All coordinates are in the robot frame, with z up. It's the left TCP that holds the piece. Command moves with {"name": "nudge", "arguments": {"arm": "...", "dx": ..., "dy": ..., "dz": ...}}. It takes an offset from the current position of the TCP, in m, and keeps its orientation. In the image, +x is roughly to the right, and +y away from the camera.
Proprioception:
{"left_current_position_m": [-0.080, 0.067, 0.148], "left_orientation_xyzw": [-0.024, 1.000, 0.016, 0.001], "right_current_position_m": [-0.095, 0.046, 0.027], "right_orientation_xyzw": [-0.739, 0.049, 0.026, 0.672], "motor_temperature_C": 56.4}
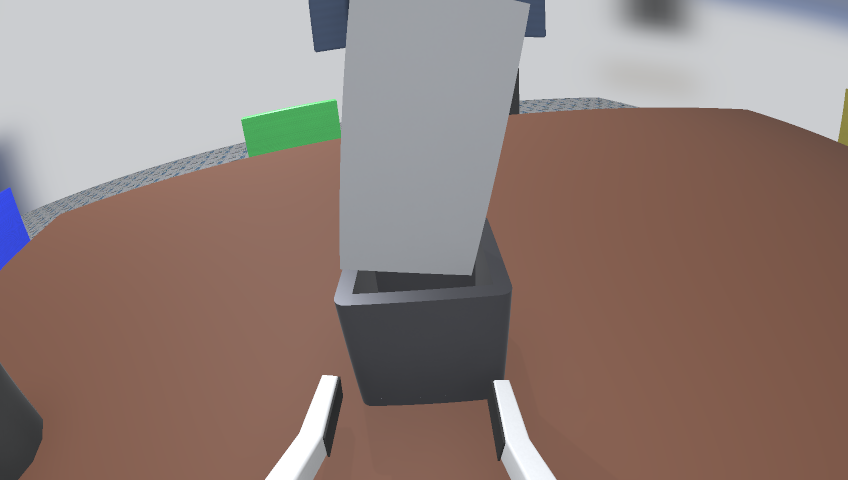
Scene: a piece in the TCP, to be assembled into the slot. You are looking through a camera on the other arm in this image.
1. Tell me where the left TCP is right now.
[-0.080, 0.067, 0.148]

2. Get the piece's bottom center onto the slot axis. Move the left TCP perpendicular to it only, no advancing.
{"name": "nudge", "arguments": {"arm": "left", "dx": 0.006, "dy": 0.005, "dz": 0.000}}

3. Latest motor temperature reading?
56.4 C
